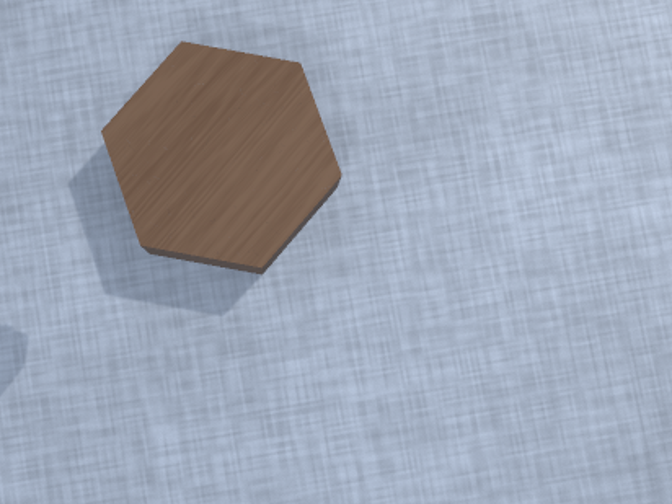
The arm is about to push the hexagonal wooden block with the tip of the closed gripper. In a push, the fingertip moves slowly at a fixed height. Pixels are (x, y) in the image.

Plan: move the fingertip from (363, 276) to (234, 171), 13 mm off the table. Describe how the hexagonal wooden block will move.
It slides along with almost no turn.
